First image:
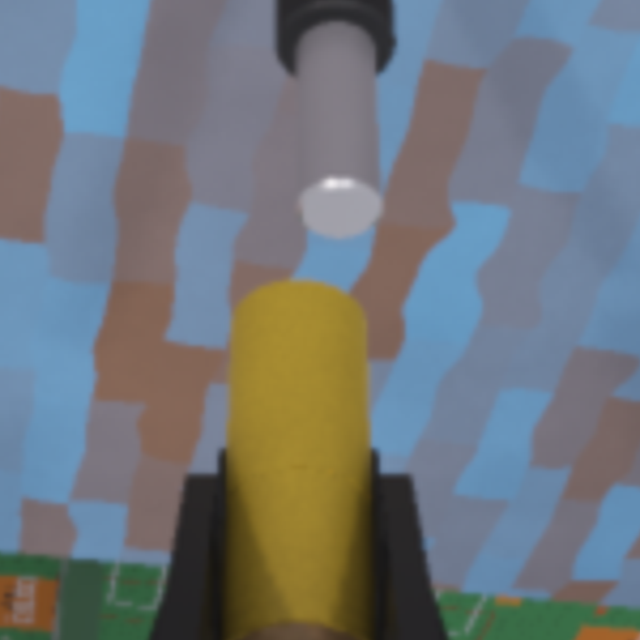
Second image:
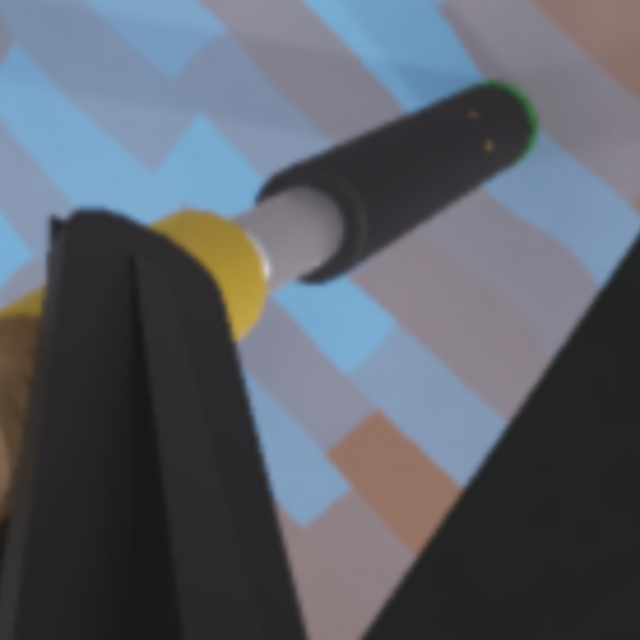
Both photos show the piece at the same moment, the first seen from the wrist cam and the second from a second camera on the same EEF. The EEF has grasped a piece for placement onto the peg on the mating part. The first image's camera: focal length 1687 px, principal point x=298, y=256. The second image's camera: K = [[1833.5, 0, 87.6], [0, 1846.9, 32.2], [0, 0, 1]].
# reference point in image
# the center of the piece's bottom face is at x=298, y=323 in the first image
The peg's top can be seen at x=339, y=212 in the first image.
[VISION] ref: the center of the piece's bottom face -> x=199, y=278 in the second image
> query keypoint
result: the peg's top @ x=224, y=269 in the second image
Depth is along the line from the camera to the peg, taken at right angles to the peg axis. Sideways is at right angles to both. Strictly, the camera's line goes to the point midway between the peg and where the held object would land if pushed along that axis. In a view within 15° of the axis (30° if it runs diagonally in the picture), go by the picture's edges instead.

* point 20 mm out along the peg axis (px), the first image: x=343, y=352
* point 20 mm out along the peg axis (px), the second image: x=151, y=309
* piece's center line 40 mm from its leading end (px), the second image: x=30, y=392
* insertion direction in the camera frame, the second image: [0.43, -0.08, 0.90]
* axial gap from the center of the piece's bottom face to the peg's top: 18 mm
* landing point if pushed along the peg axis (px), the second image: x=260, y=246
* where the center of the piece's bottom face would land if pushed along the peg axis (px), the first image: x=298, y=200
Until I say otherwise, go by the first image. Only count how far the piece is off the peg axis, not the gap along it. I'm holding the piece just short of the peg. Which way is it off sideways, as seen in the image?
Left.
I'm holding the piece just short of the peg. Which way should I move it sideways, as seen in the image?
Right.
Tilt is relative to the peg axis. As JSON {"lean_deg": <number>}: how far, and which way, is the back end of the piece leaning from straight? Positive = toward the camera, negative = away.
{"lean_deg": 2.8}
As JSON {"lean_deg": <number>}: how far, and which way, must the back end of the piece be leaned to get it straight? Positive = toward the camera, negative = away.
{"lean_deg": -2.8}
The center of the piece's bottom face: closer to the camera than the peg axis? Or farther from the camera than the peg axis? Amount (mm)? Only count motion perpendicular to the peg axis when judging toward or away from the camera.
closer, 2 mm
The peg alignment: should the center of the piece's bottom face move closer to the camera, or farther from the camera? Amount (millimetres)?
farther, 2 mm
